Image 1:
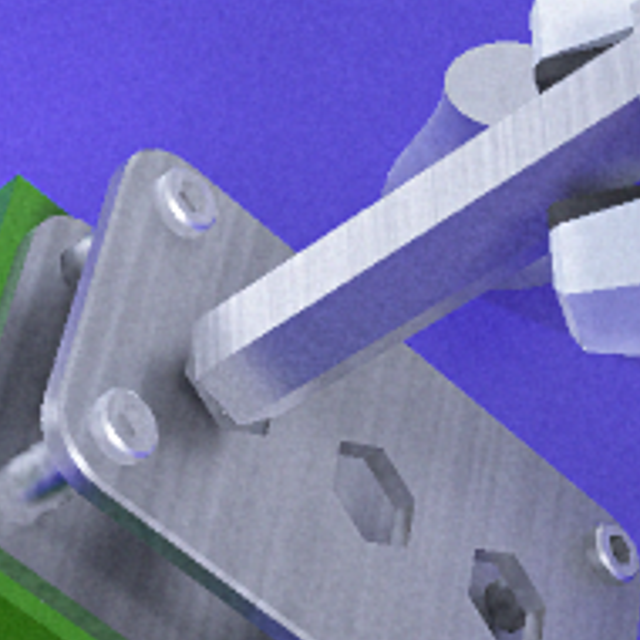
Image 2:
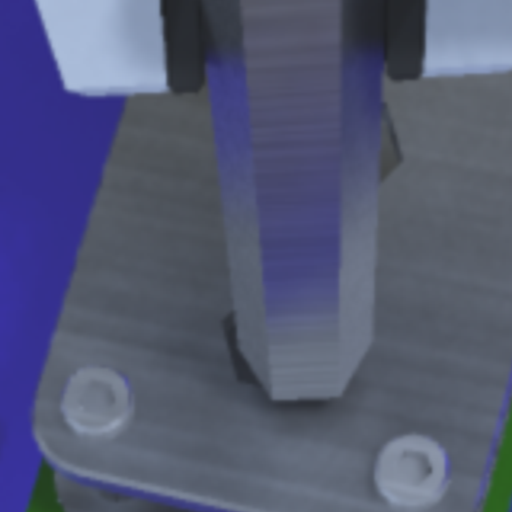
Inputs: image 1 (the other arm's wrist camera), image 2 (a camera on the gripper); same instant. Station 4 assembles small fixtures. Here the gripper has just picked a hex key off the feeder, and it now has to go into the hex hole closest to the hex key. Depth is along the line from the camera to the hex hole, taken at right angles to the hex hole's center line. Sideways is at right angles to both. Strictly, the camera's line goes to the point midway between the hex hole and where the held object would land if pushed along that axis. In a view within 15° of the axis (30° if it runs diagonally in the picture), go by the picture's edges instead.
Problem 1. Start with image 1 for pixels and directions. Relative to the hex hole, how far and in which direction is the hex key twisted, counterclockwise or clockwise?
It's twisted 16° counterclockwise.
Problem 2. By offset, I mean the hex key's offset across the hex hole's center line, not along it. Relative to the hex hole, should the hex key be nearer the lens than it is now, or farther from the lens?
Farther
